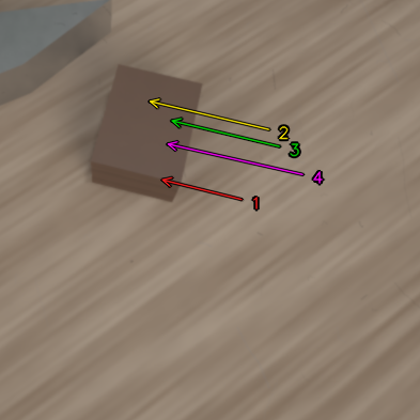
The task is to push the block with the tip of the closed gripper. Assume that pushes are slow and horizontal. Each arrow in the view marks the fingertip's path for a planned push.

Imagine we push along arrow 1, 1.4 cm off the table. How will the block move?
It slides, and turns clockwise by about 20° (seen from above).
